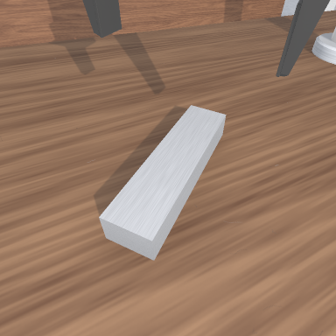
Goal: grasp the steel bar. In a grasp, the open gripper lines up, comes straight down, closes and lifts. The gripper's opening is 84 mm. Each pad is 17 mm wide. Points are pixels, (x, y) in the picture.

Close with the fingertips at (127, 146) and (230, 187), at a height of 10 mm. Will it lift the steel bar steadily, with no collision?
Yes.
